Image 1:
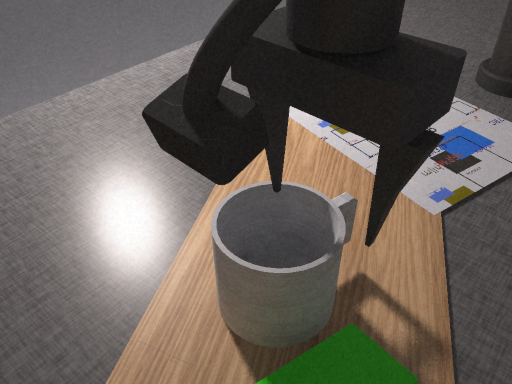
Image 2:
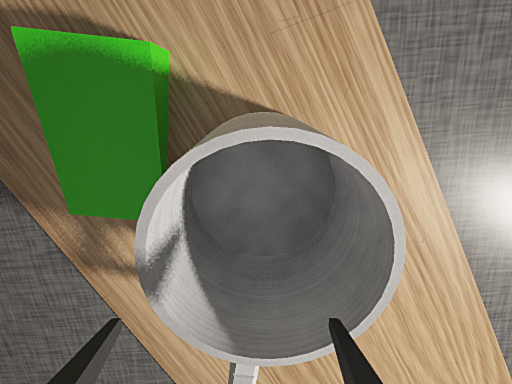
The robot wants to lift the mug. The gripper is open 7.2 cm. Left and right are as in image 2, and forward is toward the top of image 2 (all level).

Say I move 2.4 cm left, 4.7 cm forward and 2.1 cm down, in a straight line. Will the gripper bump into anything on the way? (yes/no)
no

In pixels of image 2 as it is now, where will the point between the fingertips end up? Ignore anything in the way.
[160, 175]

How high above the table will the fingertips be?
5.3 cm

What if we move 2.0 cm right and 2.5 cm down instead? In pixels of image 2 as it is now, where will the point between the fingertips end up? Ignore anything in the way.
[277, 278]

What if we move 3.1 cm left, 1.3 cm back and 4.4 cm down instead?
[173, 279]
